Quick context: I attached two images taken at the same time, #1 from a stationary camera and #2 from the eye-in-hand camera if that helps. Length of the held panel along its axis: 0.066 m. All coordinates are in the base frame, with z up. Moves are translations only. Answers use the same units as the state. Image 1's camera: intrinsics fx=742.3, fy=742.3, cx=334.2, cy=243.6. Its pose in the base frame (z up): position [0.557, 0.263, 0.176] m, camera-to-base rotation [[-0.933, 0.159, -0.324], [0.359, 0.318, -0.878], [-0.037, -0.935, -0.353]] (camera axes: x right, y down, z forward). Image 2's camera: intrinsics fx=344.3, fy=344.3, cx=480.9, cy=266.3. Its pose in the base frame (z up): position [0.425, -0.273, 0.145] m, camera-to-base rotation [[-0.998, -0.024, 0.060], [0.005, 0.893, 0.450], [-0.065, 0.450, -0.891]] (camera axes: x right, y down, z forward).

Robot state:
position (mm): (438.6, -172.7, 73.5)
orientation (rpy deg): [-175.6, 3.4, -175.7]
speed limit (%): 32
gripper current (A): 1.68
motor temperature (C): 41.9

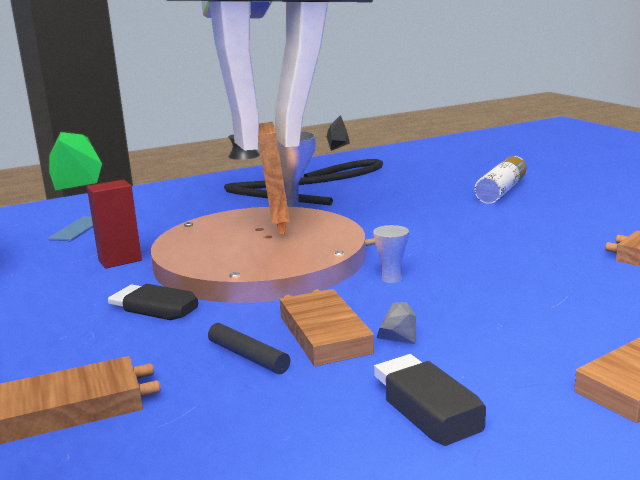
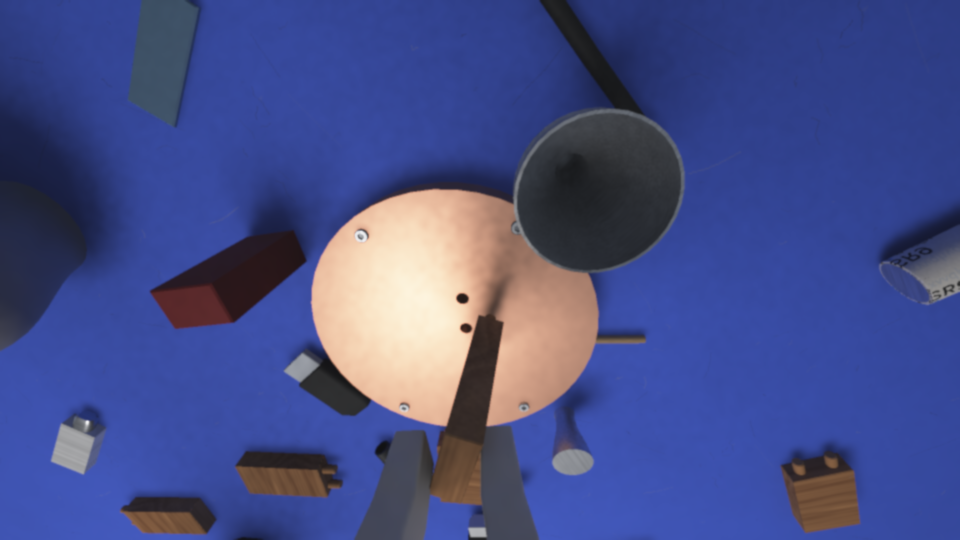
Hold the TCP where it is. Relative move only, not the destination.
(0.0, 0.0, 0.0)
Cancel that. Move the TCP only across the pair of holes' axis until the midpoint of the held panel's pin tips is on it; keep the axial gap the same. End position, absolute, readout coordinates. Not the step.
(448.9, -179.8, 73.5)
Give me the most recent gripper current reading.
1.68 A
